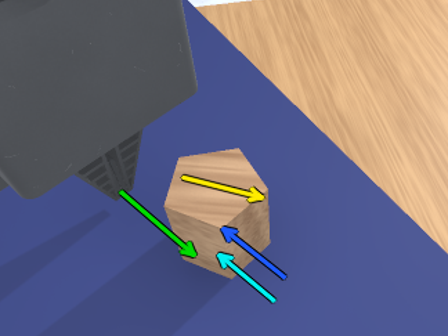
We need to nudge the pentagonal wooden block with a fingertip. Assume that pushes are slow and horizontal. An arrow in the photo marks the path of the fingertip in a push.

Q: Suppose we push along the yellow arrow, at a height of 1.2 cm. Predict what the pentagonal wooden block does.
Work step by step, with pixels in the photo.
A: The push goes from [183, 177] to [261, 197].
In the photo, it goes mostly right.
The center of mass is at [220, 214]. Projected to the push's height, it's at [222, 225].
The push's line passes above the center of mass.
Pushing right, above the center of mass, turns it clockwise.
Answer: It slides, and turns clockwise by about 55° (seen from above).
